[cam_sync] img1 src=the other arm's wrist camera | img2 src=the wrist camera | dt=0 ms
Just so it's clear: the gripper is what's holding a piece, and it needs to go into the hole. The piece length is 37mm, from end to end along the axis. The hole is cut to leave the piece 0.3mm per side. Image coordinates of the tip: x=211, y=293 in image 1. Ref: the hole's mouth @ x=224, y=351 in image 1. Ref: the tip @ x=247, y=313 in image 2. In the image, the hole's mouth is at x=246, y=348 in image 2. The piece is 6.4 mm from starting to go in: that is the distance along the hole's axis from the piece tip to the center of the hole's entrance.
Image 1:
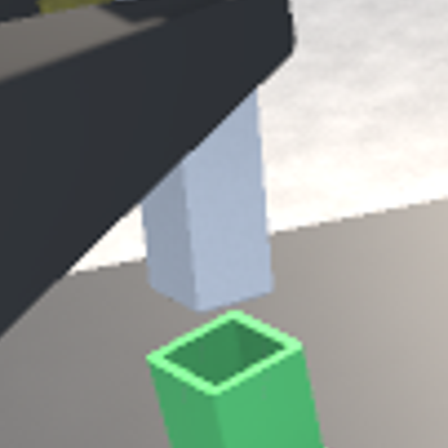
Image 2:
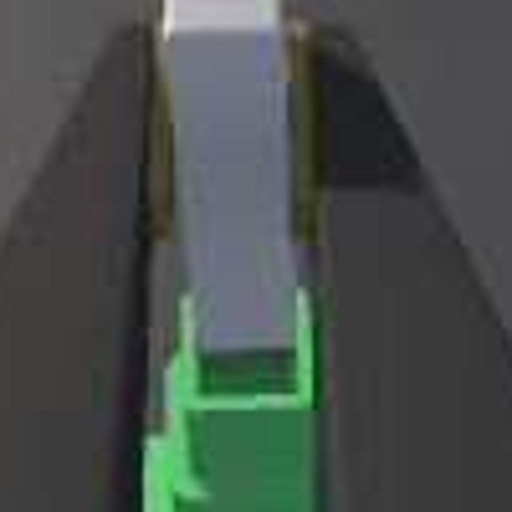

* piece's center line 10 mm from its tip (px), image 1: x=201, y=190
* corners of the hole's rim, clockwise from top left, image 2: x=194, y=305, x=294, y=301, x=300, y=393, x=197, y=398
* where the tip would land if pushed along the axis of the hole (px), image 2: x=247, y=347
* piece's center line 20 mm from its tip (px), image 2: x=236, y=154
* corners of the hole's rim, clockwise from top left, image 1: x=160, y=356, x=232, y=318, x=288, y=346, x=215, y=386

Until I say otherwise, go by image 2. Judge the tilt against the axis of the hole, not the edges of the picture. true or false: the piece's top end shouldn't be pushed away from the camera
true

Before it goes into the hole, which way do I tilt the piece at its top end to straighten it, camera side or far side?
Camera side
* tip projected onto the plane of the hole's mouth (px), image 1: x=225, y=351

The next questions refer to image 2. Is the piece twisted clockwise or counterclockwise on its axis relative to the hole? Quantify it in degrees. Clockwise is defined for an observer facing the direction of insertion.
2.8 degrees clockwise
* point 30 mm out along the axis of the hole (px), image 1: x=152, y=52
